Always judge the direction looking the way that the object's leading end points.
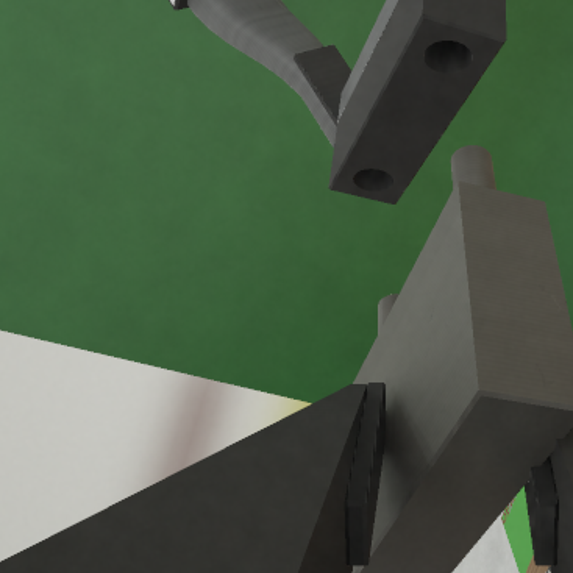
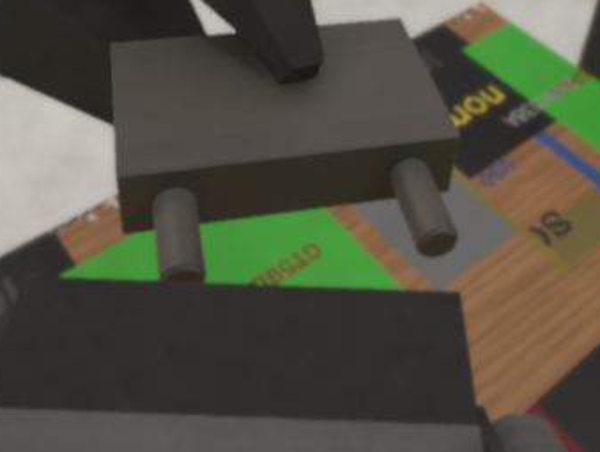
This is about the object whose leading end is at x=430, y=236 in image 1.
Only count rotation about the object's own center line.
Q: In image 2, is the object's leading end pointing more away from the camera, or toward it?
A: Toward
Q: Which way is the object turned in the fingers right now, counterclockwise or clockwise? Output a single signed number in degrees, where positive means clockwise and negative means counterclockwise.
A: +21.0
